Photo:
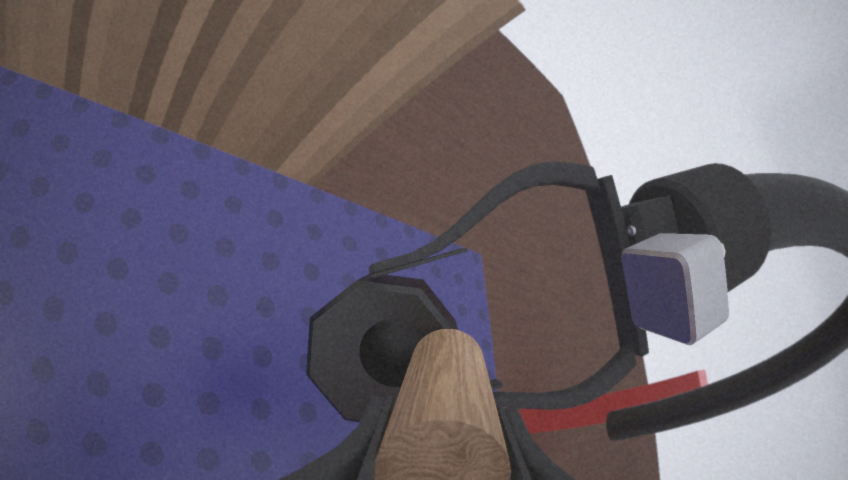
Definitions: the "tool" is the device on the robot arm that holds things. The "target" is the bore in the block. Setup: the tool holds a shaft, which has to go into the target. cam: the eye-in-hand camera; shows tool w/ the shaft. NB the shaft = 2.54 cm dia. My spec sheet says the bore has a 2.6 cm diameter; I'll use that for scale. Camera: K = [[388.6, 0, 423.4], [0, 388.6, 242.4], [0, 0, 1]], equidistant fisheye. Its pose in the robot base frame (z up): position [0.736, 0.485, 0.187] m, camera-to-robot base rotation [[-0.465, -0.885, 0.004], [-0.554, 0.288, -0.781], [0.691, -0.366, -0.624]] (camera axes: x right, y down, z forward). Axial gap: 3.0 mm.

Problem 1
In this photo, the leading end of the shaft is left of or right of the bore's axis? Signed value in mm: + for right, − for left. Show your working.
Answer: Tip at [447, 363], bore at [395, 353]
Gap along the axis ≈ 3.0 mm
Pushed straight in, it lands at [447, 360]
Its miss has a component of 53.0 px right
Scale that way ≈ 2.8 px/mm
Offset = 53.0 / 2.8 = 18.9 mm
So: 18.9

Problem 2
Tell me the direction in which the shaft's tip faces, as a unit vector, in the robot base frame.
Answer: [-0.02, -0.82, -0.57]

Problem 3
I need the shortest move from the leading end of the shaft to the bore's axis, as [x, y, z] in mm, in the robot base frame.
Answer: [10.9, 9.3, -12.3]

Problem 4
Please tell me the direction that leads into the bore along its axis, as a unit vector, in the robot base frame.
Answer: [0.00, -0.80, -0.60]

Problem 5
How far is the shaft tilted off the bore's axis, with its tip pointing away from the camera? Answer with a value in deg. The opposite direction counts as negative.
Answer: 0

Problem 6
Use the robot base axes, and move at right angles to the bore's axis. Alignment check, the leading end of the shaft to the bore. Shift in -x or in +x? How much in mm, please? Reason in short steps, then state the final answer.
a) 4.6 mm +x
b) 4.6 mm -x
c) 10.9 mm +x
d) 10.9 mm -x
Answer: Move right ≈ -18.9 mm, along [-0.56, -0.50, 0.66]
Move away from the camera ≈ -0.4 mm, along [-0.83, 0.34, -0.45]
x: -18.9 × -0.56 + -0.4 × -0.83 = 10.9 mm
So: c

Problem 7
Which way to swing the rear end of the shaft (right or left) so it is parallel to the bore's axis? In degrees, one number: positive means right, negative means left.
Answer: 2

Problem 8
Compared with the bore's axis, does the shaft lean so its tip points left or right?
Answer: right
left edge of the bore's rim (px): [359, 349]
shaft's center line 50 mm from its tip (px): [444, 430]
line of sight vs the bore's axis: 18°
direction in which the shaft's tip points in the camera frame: [0.07, -0.01, 1.00]
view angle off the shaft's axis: 19°
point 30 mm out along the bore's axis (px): [384, 384]
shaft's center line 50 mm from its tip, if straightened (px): [454, 430]
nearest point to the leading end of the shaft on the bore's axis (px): [394, 356]
